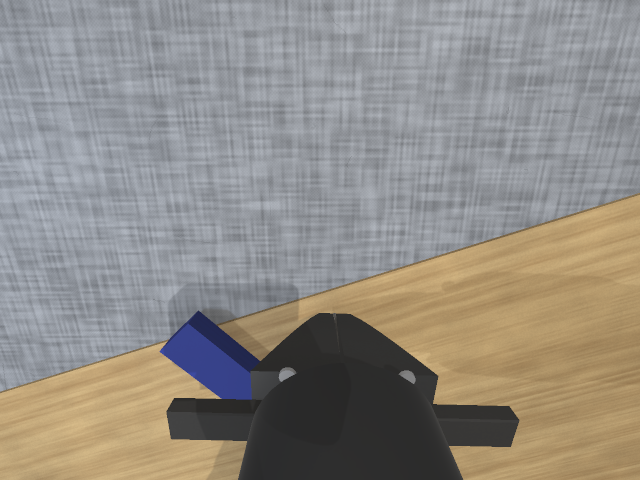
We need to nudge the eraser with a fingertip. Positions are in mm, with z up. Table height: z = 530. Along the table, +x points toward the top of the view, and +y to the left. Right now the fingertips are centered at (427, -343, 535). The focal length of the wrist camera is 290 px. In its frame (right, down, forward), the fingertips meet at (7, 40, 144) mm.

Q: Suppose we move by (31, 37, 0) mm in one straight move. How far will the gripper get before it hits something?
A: All the way
